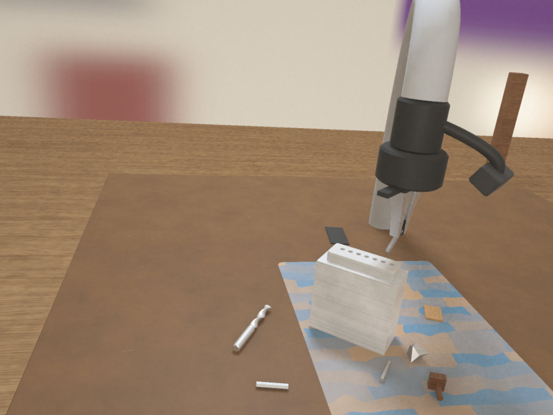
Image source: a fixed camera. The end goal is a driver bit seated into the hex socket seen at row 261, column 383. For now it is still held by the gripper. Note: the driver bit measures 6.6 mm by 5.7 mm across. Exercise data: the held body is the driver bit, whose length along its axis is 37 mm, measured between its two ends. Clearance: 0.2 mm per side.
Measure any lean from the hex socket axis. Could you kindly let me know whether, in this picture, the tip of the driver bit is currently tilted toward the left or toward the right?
The tip is tilted toward the left.

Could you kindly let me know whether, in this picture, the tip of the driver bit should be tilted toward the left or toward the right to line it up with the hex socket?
The tip should be tilted toward the right.

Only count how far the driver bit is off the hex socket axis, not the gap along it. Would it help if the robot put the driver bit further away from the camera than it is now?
No

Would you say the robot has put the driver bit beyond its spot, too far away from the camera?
Yes

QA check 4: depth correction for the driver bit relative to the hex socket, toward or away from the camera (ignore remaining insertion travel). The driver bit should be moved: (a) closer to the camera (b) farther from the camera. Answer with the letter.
a

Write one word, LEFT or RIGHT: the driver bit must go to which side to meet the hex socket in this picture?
LEFT

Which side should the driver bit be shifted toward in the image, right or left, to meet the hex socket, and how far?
Left, 3 mm

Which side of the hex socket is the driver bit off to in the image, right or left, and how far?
Right, 3 mm
